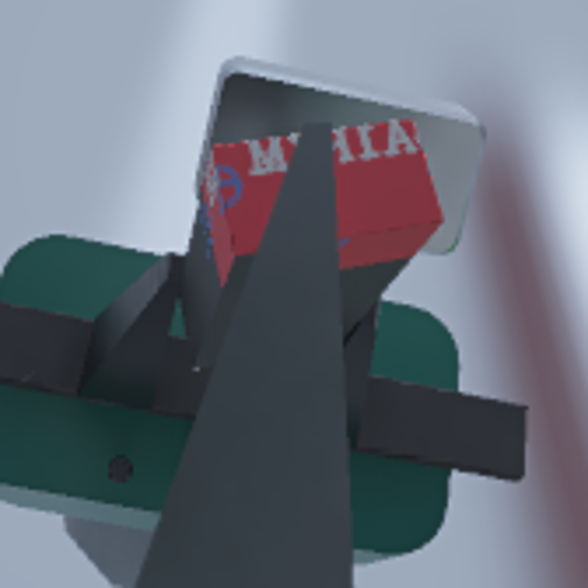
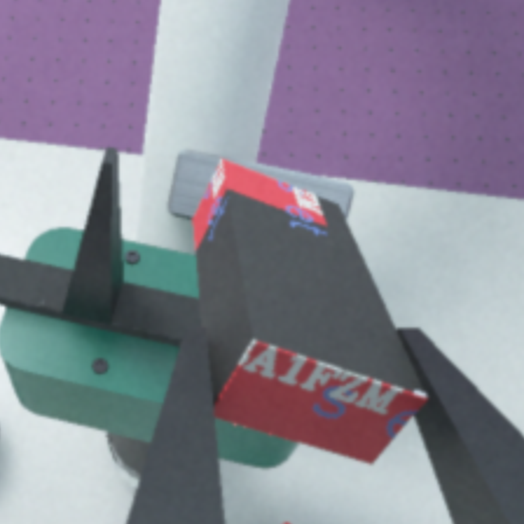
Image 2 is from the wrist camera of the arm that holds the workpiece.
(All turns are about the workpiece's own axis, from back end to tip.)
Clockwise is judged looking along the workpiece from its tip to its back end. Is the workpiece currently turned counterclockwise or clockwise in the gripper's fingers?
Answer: Counterclockwise
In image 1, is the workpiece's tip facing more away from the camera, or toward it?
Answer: Toward
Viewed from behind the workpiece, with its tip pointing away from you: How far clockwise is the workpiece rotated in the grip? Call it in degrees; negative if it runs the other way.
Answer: +22
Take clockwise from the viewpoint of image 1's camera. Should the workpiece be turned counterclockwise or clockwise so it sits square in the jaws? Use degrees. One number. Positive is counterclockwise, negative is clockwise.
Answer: -22
